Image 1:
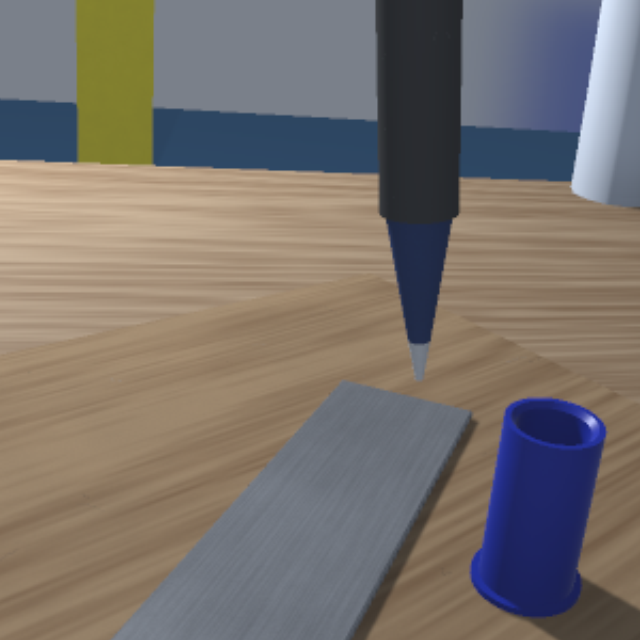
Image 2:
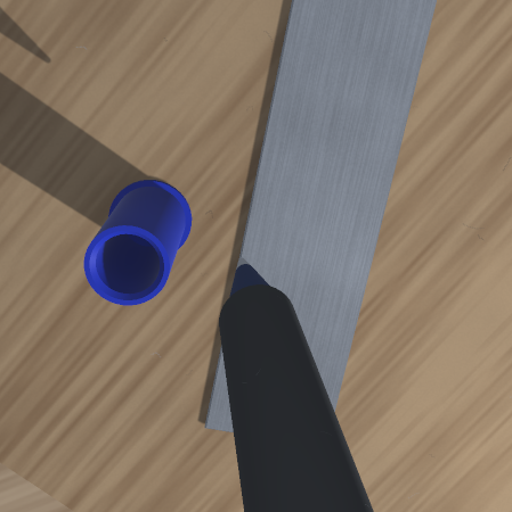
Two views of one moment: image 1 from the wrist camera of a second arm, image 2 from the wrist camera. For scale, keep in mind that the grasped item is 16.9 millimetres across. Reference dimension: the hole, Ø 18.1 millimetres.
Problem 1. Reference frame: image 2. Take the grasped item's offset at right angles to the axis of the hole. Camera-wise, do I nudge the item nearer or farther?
farther
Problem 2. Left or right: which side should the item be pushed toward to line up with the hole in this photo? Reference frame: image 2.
left
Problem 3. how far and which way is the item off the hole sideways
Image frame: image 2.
29.8 mm right
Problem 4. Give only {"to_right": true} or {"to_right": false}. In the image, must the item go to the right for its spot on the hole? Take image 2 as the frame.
{"to_right": false}
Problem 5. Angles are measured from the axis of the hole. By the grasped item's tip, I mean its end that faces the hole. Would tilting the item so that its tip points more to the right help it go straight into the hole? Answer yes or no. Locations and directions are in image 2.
yes
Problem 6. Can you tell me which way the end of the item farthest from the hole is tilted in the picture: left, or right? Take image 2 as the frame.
Right
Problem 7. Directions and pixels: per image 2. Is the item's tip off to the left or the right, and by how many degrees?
The left, 6°
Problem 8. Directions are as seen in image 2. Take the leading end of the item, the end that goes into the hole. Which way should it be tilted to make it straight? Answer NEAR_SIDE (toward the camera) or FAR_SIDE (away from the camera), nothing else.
NEAR_SIDE
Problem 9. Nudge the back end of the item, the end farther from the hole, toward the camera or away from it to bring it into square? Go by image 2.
Away from it
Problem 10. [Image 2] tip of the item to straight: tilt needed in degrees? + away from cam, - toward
-3°
